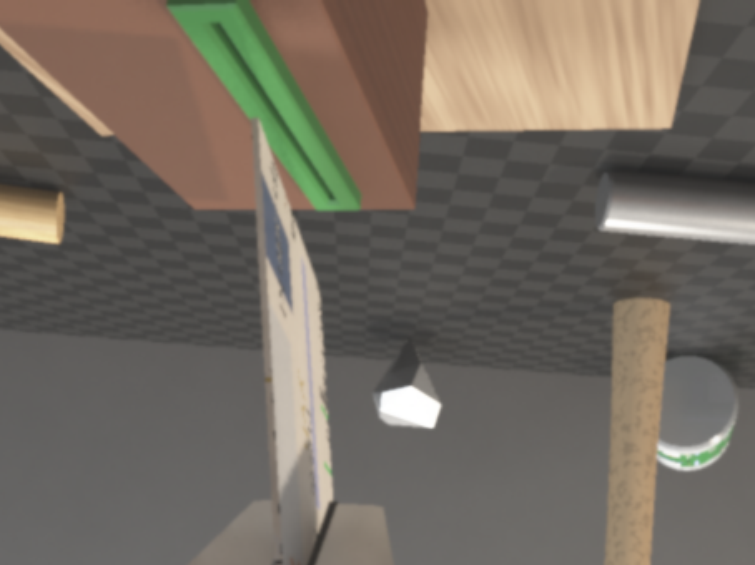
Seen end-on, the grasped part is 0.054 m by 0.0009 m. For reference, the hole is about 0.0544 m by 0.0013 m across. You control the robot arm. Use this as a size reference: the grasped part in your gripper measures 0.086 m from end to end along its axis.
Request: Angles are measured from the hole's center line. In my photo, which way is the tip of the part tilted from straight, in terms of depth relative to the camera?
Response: Away from the camera

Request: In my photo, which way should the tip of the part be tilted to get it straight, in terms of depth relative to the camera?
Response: Toward the camera

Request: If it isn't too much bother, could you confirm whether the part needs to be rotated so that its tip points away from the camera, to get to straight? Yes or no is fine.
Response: No

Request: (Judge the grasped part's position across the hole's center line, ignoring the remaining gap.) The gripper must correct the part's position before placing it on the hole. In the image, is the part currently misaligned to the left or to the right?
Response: To the right

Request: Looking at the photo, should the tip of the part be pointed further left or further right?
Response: It should be pointed further right.

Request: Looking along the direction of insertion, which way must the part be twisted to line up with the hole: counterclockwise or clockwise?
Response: counterclockwise

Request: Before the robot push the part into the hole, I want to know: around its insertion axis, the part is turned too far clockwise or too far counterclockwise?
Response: Too far clockwise

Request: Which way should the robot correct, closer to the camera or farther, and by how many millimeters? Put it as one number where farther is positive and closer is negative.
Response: -7.4 mm

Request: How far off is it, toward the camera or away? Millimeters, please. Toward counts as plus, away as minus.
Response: -7.4 mm

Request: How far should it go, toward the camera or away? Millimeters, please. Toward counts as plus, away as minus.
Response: +7.4 mm
